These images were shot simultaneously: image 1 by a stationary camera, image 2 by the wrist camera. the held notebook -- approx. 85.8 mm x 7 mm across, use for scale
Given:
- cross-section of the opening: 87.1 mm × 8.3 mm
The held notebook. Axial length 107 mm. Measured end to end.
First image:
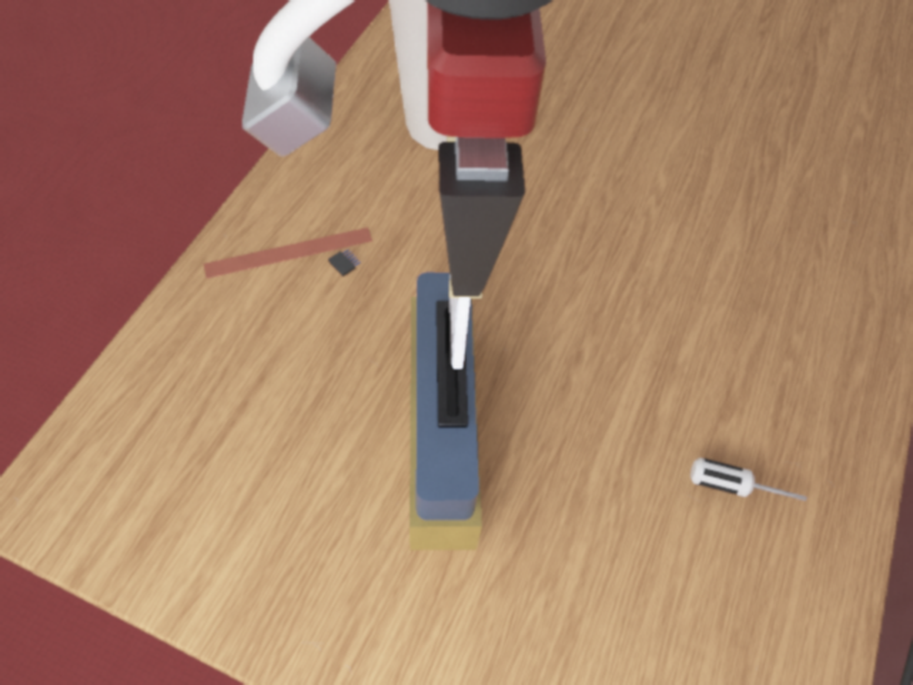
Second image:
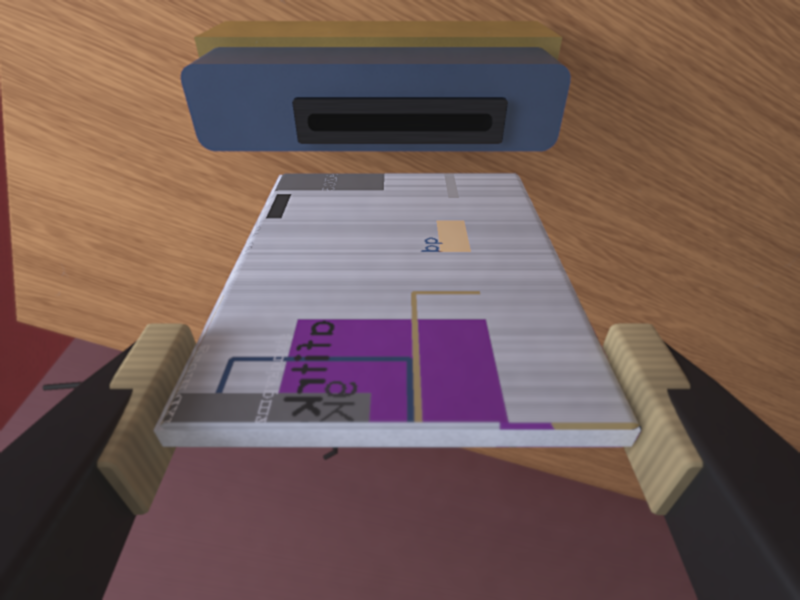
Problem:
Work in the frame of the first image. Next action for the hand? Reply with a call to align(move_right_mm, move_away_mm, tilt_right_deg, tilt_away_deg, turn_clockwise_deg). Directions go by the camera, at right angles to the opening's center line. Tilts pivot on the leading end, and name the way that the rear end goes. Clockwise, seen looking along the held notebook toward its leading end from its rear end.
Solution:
align(0.0, 0.0, 0, 0, 0)
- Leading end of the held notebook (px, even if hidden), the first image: (455, 307)
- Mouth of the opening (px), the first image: (451, 359)
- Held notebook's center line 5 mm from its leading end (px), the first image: (456, 302)
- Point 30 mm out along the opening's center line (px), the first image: (453, 337)
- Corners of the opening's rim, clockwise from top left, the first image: (444, 308), (456, 308), (459, 415), (446, 415)
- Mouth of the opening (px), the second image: (400, 122)
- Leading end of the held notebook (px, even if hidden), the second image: (400, 181)
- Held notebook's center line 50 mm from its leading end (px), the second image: (400, 259)
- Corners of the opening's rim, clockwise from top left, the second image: (308, 113), (491, 113), (489, 131), (310, 131)
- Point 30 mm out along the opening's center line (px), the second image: (400, 145)
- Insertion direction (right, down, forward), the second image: [0.00, -0.63, 0.78]
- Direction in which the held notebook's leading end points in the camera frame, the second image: [0.00, -0.63, 0.78]
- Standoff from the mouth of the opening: 64.9 mm
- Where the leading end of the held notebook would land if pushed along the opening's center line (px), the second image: (400, 122)
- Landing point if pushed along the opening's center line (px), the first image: (451, 359)
